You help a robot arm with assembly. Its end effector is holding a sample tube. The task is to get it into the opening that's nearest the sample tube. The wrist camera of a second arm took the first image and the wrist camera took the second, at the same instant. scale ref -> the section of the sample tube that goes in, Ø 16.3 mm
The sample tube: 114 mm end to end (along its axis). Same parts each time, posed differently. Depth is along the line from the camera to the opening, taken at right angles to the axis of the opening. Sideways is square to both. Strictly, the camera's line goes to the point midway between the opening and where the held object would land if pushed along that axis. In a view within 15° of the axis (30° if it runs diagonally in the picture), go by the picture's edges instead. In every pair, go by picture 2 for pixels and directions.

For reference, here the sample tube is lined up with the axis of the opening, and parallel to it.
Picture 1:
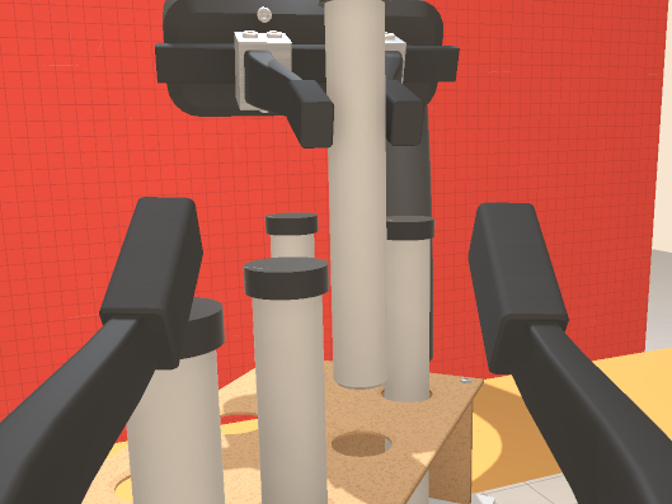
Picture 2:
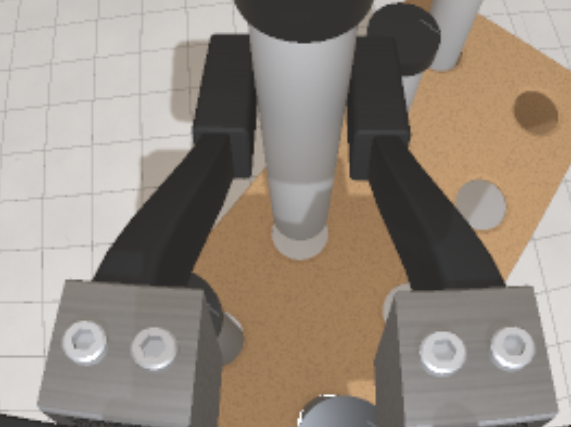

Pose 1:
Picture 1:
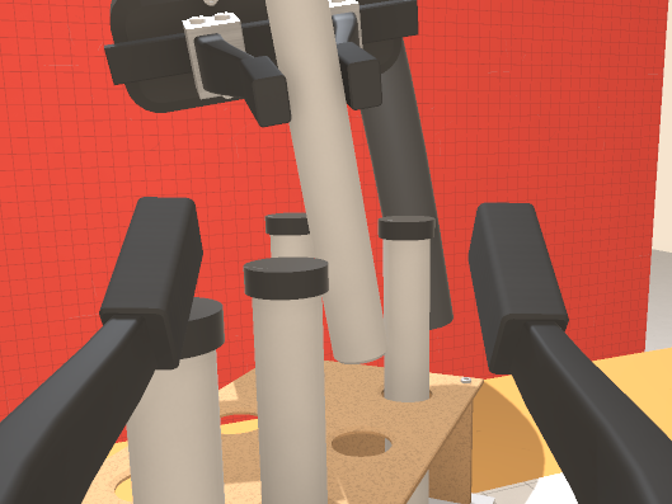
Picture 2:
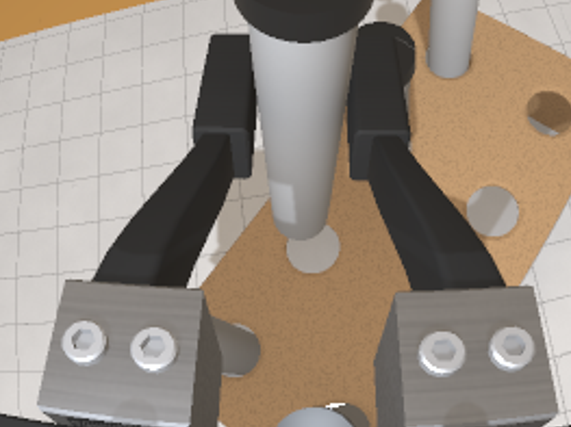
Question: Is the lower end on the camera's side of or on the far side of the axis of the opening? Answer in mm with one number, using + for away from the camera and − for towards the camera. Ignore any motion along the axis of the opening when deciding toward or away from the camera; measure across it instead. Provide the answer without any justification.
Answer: +2.3
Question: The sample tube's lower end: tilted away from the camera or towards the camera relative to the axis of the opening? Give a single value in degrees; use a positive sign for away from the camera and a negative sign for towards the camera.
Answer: +5
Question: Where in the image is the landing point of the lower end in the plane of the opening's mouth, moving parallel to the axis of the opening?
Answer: (313, 238)
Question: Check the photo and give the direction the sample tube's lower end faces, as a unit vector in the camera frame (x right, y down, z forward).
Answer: [-0.02, 0.47, 0.88]
